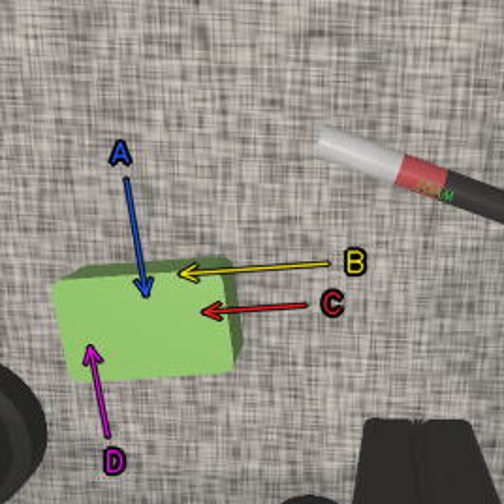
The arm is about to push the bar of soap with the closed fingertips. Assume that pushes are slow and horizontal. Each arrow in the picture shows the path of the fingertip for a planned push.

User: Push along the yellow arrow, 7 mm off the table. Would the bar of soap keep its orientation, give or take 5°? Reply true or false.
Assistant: false
